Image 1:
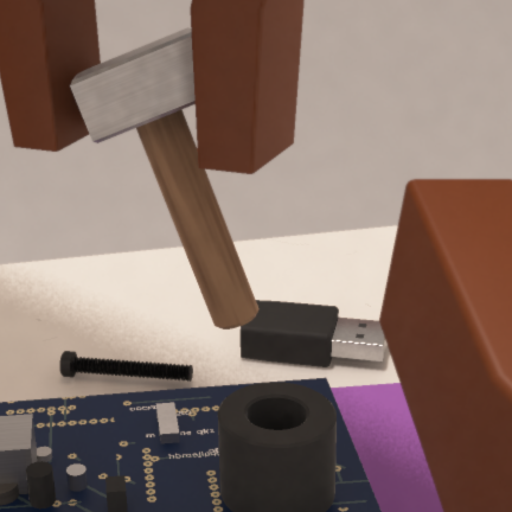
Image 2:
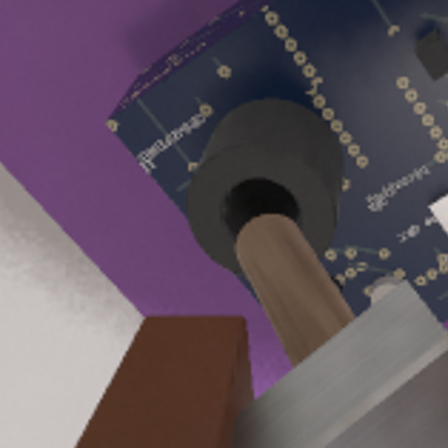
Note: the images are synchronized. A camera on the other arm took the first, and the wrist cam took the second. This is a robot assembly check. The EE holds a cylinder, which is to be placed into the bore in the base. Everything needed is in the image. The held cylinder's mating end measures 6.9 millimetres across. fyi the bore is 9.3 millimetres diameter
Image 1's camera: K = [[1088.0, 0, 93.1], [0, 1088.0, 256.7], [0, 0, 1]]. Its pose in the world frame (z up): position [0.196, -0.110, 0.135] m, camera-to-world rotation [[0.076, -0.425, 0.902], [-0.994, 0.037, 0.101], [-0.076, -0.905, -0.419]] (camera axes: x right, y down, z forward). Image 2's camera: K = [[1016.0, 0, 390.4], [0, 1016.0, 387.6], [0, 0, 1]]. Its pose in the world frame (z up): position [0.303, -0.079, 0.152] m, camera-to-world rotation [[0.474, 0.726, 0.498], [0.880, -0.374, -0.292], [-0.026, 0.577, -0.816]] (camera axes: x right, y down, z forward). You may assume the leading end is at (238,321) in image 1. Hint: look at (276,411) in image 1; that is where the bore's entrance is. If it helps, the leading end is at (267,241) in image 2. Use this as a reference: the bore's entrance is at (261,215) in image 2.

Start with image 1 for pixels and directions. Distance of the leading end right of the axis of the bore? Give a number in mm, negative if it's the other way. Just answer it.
-5.6
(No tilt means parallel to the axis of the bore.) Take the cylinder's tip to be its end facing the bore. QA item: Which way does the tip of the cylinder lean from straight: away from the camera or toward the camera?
The tip leans 10° toward the camera.
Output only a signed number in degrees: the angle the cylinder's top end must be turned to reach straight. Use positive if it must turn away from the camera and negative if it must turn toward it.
-10
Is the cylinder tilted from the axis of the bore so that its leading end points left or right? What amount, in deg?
Right, 19 degrees
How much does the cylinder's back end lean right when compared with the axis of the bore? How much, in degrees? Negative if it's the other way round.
-19
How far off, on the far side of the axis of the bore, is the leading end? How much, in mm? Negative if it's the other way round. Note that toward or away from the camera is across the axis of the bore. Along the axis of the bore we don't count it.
-3.8
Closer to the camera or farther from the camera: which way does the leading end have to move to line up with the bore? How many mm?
Farther, 3.8 mm
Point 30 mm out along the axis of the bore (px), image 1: (275,235)
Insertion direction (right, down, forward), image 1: [0.08, 0.90, 0.42]
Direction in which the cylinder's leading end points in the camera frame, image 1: [0.38, 0.90, 0.20]
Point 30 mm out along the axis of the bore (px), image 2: (220,351)
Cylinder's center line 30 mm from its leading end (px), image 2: (360,404)
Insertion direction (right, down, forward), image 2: [0.03, -0.58, 0.82]
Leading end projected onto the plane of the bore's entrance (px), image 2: (286,171)
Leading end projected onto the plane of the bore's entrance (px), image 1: (240,424)
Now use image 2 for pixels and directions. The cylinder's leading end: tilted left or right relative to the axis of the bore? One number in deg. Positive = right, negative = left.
-20
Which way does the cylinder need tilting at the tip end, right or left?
Right
